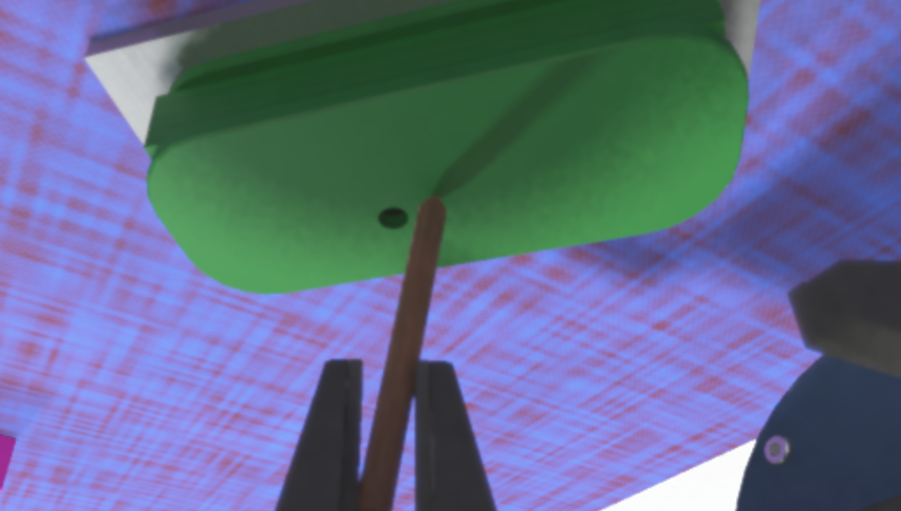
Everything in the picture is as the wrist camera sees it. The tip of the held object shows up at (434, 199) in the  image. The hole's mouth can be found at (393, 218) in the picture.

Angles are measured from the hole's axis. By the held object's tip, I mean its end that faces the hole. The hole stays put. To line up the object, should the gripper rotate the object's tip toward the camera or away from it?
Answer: Rotate the tip 2° toward the camera.

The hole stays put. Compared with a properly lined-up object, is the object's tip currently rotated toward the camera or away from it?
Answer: The tip is rotated 2° away from the camera.

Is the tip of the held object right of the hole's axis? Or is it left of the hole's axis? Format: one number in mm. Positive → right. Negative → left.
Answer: 6.5

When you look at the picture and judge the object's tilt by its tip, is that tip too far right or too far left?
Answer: The tip is too far right.

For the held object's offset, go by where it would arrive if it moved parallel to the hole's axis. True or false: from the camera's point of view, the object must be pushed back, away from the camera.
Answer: True

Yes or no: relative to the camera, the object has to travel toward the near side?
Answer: No
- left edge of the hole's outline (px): (377, 219)
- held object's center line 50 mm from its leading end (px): (376, 494)
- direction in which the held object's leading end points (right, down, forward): [0.17, -0.82, 0.55]
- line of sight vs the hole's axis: 47 degrees
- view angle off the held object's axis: 44 degrees
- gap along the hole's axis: 0.3 mm
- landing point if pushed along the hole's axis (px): (434, 198)
